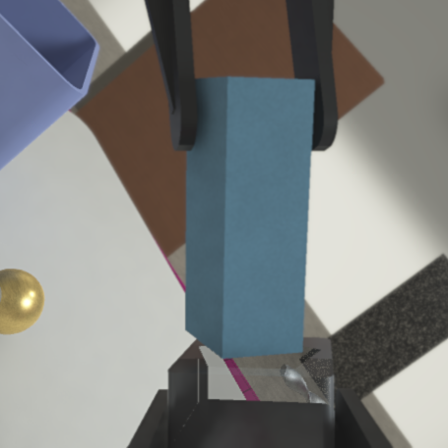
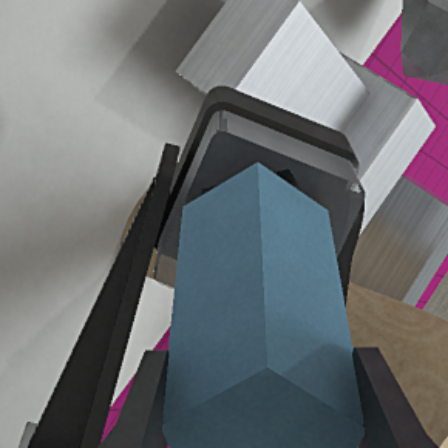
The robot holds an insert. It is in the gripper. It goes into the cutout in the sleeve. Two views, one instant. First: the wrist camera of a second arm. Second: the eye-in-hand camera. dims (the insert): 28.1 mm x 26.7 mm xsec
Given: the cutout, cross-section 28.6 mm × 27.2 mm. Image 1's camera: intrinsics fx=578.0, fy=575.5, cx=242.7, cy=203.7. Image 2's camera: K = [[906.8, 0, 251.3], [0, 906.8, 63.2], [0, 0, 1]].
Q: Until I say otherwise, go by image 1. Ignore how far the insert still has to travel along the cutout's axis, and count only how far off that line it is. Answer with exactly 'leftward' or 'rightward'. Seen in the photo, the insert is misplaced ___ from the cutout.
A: leftward

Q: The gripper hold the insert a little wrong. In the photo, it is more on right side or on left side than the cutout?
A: Left side

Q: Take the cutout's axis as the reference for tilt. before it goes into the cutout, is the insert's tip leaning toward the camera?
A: no

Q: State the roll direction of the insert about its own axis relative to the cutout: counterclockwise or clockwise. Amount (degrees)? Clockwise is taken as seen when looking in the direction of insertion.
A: counterclockwise, 21 degrees

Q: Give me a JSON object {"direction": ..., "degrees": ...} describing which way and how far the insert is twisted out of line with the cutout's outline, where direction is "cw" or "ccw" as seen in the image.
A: {"direction": "ccw", "degrees": 21}

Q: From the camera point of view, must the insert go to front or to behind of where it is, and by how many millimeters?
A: To front, 2.5 mm
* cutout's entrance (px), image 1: (257, 353)
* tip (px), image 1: (249, 333)
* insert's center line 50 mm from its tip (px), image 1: (255, 112)
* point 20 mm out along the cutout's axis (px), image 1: (256, 264)
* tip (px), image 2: (254, 228)
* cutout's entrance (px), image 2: (259, 235)
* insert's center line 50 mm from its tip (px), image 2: (261, 416)
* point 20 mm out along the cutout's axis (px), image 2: (263, 278)
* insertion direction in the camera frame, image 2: [-0.04, -0.20, 0.98]
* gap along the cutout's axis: 3.9 mm
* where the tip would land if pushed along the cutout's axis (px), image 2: (253, 221)
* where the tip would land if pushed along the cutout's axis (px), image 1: (249, 350)

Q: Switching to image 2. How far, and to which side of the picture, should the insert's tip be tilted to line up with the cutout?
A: 2° to the left

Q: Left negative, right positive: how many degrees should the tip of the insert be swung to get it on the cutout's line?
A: -2°
